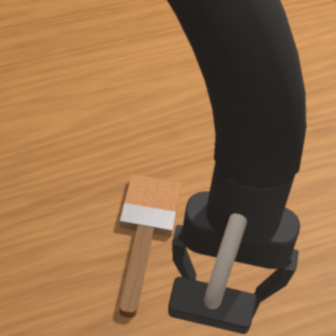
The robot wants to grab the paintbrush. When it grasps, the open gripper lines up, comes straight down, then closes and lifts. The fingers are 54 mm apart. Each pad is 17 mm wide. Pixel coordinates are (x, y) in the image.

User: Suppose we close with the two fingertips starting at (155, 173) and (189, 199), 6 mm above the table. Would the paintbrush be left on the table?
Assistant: Yes
